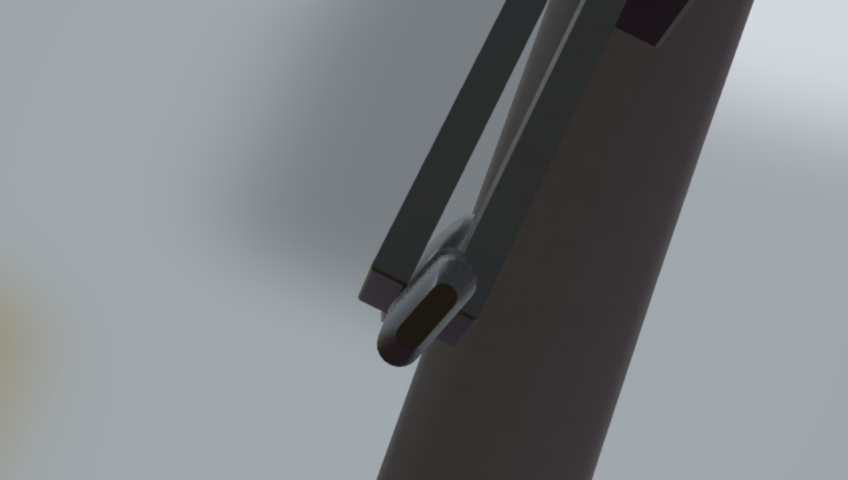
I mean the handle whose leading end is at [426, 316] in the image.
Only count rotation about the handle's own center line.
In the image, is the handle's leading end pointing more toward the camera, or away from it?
Toward
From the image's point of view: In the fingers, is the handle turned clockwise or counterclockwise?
Clockwise
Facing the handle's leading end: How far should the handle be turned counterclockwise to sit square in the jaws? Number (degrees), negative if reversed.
15
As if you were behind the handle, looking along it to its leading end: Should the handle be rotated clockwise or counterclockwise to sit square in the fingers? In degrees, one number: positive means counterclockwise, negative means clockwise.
-15
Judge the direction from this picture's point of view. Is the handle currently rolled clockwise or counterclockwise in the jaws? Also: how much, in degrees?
Clockwise, 15°
